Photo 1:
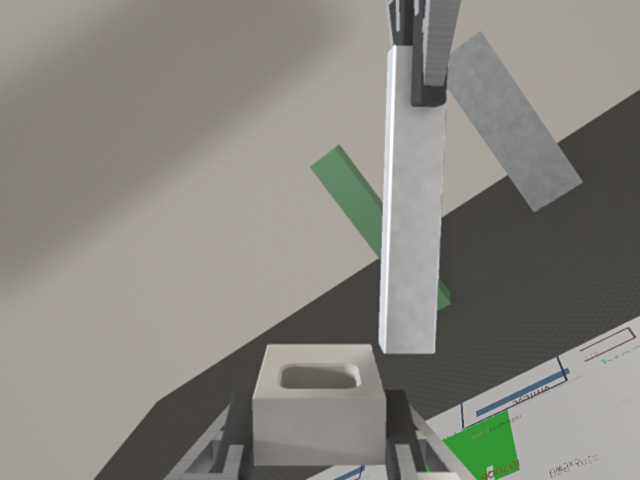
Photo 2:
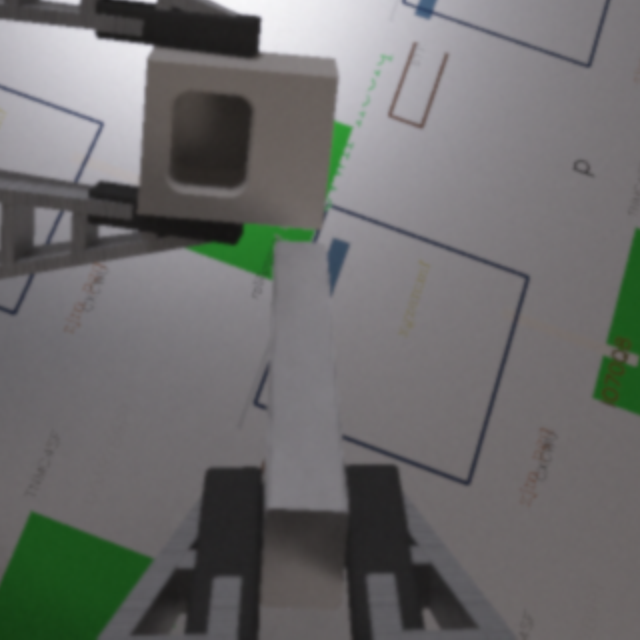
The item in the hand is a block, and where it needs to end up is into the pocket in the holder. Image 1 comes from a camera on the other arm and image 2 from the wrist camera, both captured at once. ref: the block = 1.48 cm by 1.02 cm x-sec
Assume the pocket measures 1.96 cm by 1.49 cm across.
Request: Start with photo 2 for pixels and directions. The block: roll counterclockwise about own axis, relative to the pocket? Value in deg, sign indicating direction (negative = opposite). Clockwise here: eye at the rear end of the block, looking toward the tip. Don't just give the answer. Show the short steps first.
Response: Across its tip, its midline runs from [272, 275] to [324, 277]
Matched to the pocket, that would run from [273, 274] to [324, 278]
So it's rolled about 2° counterclockwise
Answer: 2
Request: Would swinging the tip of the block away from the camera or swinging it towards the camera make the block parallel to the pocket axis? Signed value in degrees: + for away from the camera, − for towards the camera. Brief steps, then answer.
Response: Tip at [298, 276]
50 mm back along its center line: [301, 411]
If it were straight, that would be at [302, 407]
The difference has a component of 4.3 px away from the camera
At about 5.79 px/mm, that's 4.3 / 5.79 = 0.7 mm
Its rear end leans asin(0.7 / 50) = 1° that way, so its tip points towards the camera
Answer: 1
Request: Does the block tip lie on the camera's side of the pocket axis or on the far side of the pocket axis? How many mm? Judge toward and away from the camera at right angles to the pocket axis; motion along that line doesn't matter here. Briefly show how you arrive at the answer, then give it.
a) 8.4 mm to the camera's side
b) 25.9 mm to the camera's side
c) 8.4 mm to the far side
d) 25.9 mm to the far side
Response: Photo 2: tip at [298, 276], pocket at [209, 143]
Photo 1: tip at [406, 347], pocket at [318, 375]
Let g be the gap along the axis, d the offset away from photo 2's camera, and s the offset to the right in photo 2
s ≈ 19.2 mm
In photo 2 it looks 21.4 mm out along the axis: 0.29 g + 0.94 d - 0.16 s = 21.4
In photo 1 it looks 7.9 mm out along the axis: 0.92 g + 0.39 s = 7.9
Solving: g = 0.4 mm, d = 25.9 mm
Answer: d
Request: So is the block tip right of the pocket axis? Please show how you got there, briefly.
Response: Tip at [298, 276], pocket at [209, 143]
Gap along the axis ≈ 0.3 mm
Pushed straight in, it lands at [298, 275]
Its miss has a component of 98.8 px right
Scale that way ≈ 5.13 px/mm
Offset = 98.8 / 5.13 = 19.3 mm
Answer: Yes
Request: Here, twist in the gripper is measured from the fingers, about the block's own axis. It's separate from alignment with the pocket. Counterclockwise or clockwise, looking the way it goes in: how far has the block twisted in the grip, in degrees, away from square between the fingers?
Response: clockwise, 4 degrees
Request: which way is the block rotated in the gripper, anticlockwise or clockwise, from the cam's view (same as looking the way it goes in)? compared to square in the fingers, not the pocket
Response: clockwise
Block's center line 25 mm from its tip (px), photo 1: [409, 263]
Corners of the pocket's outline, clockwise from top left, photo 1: [282, 364], [354, 364], [359, 387], [278, 387]
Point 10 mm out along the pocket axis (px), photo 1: [318, 337]
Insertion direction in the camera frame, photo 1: [0.00, 0.99, 0.15]
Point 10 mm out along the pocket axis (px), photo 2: [206, 159]
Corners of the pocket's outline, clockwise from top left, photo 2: [173, 90], [253, 97], [244, 195], [167, 188]
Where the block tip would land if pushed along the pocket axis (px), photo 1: [406, 348]
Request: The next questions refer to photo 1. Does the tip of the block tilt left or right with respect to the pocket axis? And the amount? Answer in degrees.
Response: 1 deg left
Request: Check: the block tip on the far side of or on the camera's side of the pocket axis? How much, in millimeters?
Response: 21.8 mm to the far side
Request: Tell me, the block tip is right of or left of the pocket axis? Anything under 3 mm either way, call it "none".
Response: Right
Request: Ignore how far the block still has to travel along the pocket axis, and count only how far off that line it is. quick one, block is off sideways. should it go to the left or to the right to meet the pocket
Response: to the left
